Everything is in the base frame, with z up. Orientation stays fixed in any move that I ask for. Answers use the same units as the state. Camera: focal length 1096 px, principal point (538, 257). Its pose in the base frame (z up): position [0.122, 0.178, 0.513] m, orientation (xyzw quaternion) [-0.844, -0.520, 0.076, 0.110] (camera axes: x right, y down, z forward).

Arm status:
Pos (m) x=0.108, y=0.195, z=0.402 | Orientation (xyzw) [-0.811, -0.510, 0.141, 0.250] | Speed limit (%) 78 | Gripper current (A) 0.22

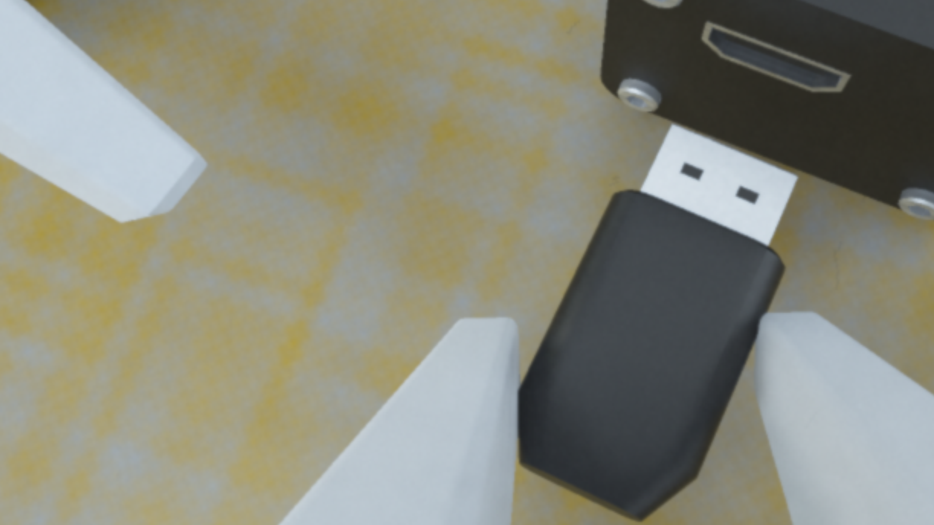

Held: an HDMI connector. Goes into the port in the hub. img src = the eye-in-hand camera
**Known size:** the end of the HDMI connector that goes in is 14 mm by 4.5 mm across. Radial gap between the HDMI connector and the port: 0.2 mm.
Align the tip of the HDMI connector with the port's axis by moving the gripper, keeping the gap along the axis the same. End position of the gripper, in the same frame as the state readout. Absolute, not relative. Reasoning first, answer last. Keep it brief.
Now at x=0.108, y=0.195, z=0.402
Move by x=0.000, y=0.000, z=0.003
x: 0.108 + 0.000 = 0.108
y: 0.195 + 0.000 = 0.195
z: 0.402 + 0.003 = 0.405
So: x=0.108, y=0.195, z=0.405
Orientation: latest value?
[-0.811, -0.510, 0.141, 0.250]
